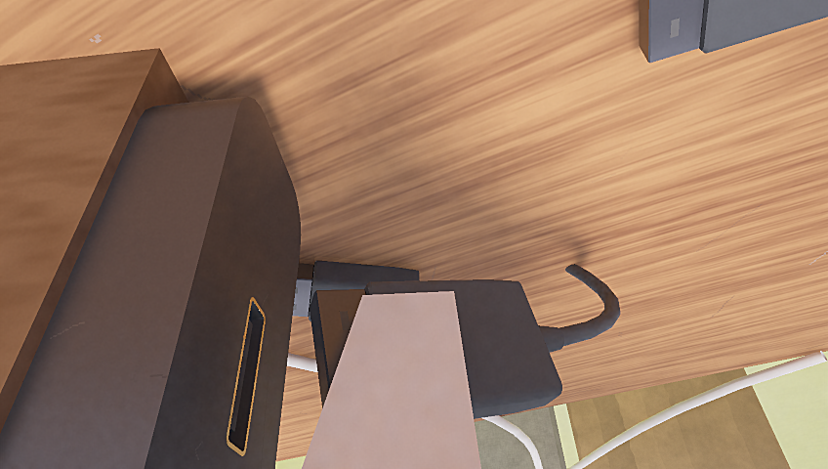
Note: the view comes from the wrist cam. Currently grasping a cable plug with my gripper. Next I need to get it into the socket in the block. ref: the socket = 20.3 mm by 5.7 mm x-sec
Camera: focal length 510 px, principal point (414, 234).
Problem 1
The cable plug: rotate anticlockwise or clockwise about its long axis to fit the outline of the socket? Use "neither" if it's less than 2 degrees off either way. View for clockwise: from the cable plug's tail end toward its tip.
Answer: neither
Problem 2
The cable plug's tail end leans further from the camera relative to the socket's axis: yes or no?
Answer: yes
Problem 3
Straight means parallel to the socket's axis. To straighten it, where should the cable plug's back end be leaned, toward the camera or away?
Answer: It should be leaned toward the camera.
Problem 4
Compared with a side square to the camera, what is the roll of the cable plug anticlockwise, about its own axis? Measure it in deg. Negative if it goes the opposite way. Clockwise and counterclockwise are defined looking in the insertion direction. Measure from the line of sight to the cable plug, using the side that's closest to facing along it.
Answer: -24
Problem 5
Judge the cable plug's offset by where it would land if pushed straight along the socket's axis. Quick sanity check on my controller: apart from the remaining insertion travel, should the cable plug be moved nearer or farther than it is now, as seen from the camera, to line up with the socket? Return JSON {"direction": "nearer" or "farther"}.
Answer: {"direction": "nearer"}
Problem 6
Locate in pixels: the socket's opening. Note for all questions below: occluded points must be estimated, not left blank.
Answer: (247, 371)
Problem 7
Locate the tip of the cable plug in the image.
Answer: (319, 357)
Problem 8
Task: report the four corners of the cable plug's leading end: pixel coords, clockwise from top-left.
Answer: (314, 289), (333, 419), (325, 433), (308, 307)
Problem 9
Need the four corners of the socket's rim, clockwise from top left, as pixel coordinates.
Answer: (251, 299), (264, 317), (243, 452), (227, 440)
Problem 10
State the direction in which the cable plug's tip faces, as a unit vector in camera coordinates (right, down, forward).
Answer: [-0.92, -0.02, -0.40]
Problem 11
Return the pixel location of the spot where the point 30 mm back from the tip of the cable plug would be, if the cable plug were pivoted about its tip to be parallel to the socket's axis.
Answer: (527, 340)
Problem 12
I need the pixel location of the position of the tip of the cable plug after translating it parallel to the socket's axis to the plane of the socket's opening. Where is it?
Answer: (253, 363)
